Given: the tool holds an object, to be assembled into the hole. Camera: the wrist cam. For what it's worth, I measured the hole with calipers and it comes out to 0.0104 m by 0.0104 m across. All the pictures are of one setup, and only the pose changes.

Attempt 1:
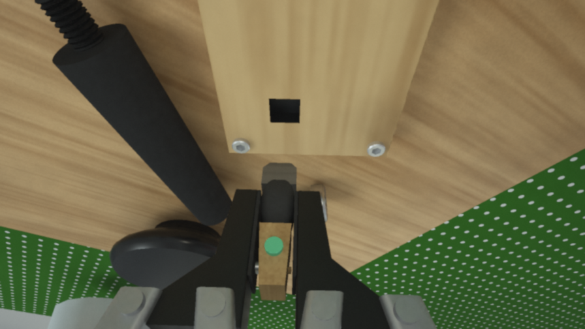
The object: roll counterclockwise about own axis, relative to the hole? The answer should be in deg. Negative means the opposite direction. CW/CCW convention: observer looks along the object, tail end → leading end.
0
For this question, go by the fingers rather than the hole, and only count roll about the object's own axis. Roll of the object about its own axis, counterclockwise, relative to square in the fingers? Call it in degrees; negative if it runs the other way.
0
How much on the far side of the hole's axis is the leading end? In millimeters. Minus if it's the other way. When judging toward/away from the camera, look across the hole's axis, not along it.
0.0
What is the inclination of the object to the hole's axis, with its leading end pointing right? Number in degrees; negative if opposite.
0
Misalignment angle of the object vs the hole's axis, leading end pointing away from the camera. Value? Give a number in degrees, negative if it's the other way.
0
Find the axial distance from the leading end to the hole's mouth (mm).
26.1 mm

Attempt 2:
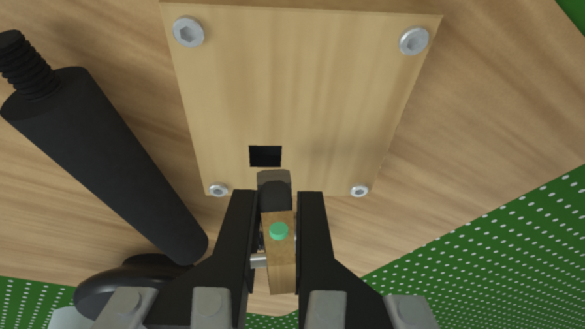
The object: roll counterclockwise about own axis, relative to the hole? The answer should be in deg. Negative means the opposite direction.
3
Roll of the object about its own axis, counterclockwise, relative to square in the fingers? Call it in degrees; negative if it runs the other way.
1
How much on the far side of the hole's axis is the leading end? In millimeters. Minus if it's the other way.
-3.3
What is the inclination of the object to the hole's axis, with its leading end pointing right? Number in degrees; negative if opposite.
-3
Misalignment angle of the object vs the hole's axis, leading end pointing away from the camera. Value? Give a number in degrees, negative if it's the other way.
14
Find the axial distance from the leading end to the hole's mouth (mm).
11.4 mm

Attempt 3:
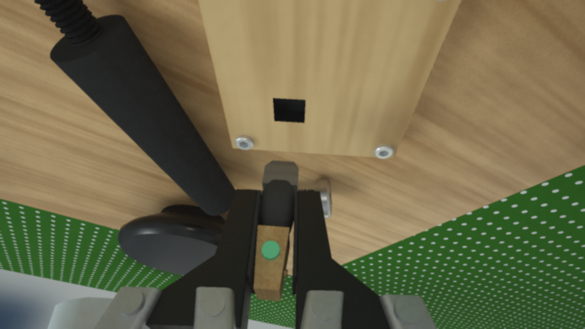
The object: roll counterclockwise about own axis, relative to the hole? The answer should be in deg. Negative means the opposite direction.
0
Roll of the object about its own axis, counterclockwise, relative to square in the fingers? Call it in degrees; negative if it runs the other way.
0
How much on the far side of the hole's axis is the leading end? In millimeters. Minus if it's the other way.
-0.2
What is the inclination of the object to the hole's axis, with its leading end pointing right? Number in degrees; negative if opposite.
0
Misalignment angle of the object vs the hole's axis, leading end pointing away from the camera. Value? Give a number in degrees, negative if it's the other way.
0
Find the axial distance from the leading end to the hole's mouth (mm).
23.0 mm

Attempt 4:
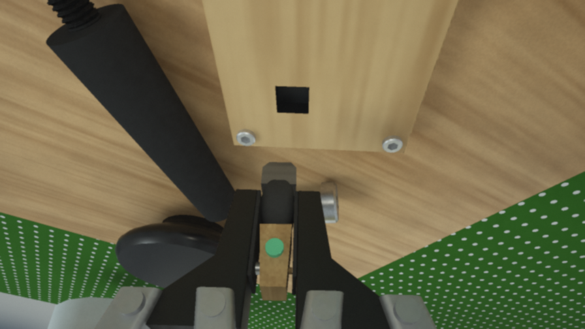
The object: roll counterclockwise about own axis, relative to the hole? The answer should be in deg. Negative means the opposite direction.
-1
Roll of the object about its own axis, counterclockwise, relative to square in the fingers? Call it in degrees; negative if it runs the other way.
0
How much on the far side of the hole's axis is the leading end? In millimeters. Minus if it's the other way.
7.5
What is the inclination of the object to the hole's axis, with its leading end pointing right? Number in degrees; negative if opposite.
-4
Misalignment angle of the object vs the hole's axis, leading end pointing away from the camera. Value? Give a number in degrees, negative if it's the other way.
-1
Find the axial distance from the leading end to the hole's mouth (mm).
22.1 mm

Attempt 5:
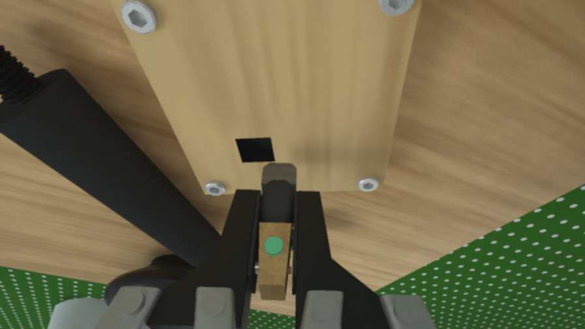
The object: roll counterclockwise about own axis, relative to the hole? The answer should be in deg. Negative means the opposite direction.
-5
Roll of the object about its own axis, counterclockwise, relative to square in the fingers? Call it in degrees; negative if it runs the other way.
0
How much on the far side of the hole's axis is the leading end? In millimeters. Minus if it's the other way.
0.1
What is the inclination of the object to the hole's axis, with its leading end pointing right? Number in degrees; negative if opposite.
0
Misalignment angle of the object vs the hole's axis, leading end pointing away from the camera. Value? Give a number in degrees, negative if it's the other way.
0
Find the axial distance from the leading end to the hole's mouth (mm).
6.3 mm

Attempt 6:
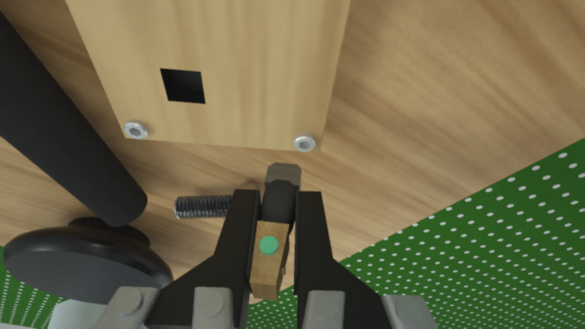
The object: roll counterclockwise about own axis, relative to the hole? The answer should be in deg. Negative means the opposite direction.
5
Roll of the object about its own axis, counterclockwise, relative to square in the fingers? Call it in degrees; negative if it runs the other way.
0
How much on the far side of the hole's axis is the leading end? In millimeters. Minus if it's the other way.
11.1
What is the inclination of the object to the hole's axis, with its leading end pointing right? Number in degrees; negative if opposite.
6
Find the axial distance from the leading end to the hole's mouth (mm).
11.9 mm

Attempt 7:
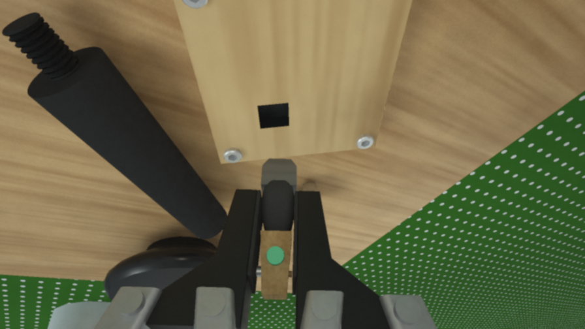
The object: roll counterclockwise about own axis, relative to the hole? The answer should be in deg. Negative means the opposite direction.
-1
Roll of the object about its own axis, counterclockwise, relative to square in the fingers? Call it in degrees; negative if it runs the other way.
-1
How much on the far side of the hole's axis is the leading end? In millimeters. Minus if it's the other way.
-4.3
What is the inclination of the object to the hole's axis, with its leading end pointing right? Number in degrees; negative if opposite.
9
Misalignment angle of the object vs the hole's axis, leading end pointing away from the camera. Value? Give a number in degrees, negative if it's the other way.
-11
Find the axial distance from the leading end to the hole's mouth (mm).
25.5 mm

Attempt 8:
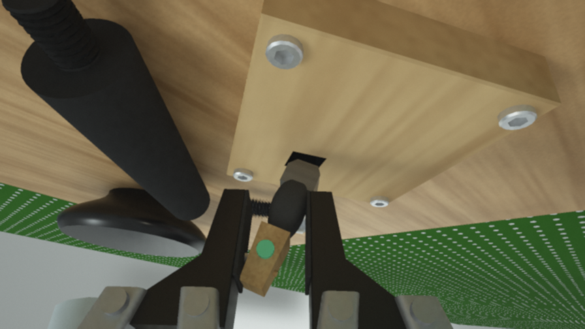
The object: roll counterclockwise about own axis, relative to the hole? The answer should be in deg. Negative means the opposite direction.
16
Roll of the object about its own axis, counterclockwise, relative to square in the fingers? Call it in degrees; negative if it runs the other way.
-1
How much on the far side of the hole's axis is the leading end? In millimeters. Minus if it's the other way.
-6.2
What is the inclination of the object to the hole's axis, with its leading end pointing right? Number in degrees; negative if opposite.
17
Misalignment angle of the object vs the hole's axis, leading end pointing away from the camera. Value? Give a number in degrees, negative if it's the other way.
5
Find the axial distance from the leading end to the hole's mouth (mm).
5.0 mm
